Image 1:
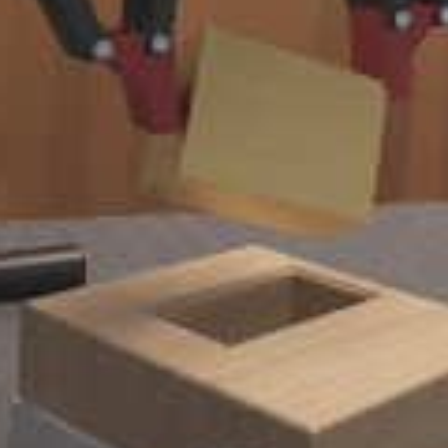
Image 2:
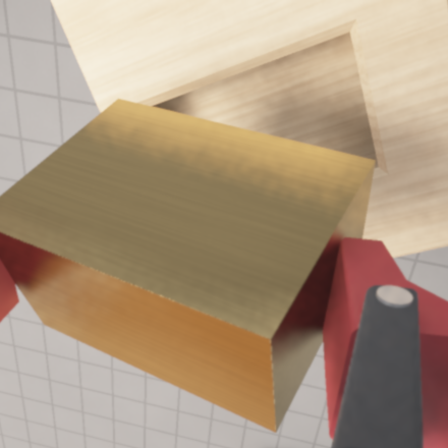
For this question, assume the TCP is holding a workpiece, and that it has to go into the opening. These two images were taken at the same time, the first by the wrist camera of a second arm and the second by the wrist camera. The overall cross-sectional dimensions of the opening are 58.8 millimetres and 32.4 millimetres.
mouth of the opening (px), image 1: (264, 301)
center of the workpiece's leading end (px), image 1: (254, 209)
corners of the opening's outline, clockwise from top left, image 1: (145, 308), (294, 267), (376, 294), (229, 342)
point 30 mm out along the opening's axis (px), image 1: (270, 196)
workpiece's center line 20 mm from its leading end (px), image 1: (264, 140)
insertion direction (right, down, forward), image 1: [-0.06, 0.99, 0.13]
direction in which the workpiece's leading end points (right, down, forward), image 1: [-0.13, 0.93, -0.34]
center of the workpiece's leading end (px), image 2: (240, 189)
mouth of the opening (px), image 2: (252, 140)
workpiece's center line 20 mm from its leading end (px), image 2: (193, 248)
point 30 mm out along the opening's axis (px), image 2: (225, 170)
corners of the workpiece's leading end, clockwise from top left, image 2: (118, 98), (375, 160), (356, 276), (151, 208)
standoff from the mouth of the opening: 25.3 mm
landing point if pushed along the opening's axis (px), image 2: (260, 162)
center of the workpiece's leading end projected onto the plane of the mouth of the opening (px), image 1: (249, 296)
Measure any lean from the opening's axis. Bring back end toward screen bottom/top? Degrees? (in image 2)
Toward screen top, 21°
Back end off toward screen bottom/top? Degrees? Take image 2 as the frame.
Toward screen bottom, 21°
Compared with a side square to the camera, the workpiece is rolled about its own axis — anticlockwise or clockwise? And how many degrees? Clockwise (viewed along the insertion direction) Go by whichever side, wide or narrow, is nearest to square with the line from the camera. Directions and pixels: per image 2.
anticlockwise, 34 degrees
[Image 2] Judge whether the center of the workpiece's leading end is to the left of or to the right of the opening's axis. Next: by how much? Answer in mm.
right, 2.2 mm
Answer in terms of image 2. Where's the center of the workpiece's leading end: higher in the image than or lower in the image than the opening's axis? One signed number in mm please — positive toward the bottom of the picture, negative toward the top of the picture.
5.4
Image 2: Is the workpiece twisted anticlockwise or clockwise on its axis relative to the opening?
clockwise
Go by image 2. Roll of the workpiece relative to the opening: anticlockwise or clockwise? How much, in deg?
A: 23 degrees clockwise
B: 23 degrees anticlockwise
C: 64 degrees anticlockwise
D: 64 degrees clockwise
A
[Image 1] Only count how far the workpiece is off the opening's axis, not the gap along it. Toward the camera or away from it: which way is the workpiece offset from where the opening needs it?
Away
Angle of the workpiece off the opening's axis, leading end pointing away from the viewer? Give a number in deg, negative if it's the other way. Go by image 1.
-27
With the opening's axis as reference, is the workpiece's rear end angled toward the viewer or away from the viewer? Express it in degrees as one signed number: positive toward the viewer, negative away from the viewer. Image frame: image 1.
-27
